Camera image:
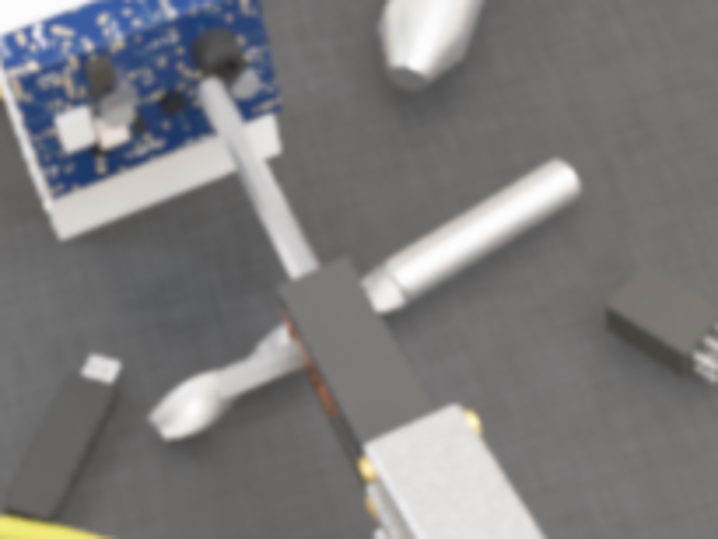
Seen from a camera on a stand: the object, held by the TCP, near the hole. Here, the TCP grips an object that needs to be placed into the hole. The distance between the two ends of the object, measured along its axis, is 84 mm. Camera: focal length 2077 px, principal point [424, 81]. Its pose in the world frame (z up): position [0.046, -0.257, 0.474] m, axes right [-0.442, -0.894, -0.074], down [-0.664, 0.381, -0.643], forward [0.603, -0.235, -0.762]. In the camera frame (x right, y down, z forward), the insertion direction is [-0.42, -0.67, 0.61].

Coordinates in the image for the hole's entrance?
[225, 69]
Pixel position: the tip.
[208, 86]
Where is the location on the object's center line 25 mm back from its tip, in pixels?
[246, 158]
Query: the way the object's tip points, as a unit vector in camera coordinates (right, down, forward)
[-0.42, -0.67, 0.61]
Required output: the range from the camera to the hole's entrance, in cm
50.8 cm
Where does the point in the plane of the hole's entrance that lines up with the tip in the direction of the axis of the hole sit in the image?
[203, 76]
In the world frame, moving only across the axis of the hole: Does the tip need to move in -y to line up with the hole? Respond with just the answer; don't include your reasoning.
Yes
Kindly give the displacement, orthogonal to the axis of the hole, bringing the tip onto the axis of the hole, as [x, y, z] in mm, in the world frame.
[-0.2, -5.7, -0.6]
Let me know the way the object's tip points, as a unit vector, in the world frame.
[1.00, -0.03, 0.00]
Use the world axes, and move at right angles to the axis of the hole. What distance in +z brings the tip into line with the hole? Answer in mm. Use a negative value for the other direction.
-0.6
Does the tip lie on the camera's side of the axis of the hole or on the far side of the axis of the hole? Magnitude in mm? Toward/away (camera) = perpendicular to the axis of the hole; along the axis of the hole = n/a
1.5 mm to the camera's side
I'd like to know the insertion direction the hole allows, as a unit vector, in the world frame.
[1.00, -0.03, 0.00]
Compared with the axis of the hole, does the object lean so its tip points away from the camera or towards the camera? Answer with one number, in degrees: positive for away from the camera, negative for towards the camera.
0
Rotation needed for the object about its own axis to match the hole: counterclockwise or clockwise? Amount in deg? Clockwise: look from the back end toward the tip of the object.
Can't tell exactly from this view: probably between 30 degrees clockwise and 17 degrees counterclockwise. A closer look or another angle would help.
